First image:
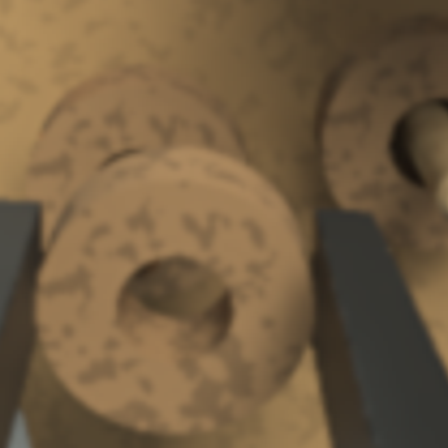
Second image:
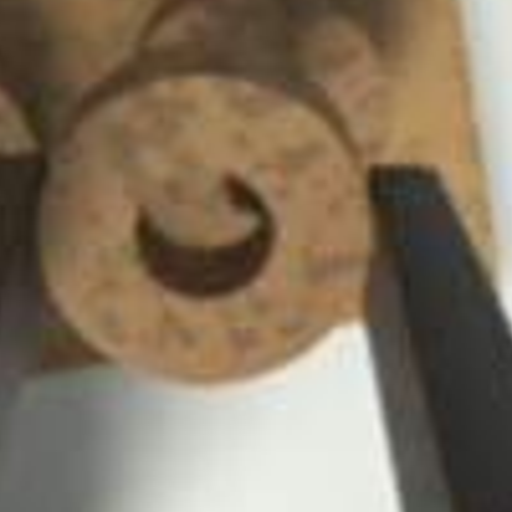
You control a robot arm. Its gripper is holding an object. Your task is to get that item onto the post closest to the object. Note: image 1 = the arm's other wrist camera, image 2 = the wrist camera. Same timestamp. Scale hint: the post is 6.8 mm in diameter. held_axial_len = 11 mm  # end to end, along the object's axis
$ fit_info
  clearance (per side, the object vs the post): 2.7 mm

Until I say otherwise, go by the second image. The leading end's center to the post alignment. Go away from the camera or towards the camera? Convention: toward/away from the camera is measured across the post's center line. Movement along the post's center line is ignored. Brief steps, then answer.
The second image: leading end at (205, 186), post at (260, 189)
The first image: leading end at (176, 267), post at (130, 255)
Let g be the gap along the axis, d the offset away from the second image's camera, and s the offset to the right in the second image
s ≈ -5.1 mm
In the second image it looks -0.6 mm out along the axis: 0.37 g + 0.93 d + 0.04 s = -0.6
In the first image it looks 0.7 mm out along the axis: 0.39 g - 0.91 d + 0.13 s = 0.7
Solving: g = 1.3 mm, d = -0.9 mm
Answer: away
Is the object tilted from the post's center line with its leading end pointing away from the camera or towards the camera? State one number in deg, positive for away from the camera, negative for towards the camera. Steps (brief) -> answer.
If it were straight, the object would be seen about 22° from end-on
It's seen about 22° from end-on
Its tail end leans 22 - 22 = 0°
Answer: 0
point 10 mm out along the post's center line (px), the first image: (126, 293)
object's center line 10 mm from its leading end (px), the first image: (175, 305)
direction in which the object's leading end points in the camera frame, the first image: [0.01, -0.26, 0.97]
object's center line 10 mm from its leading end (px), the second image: (204, 229)
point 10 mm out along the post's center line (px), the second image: (263, 232)
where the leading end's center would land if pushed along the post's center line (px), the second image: (206, 181)
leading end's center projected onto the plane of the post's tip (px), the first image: (176, 262)
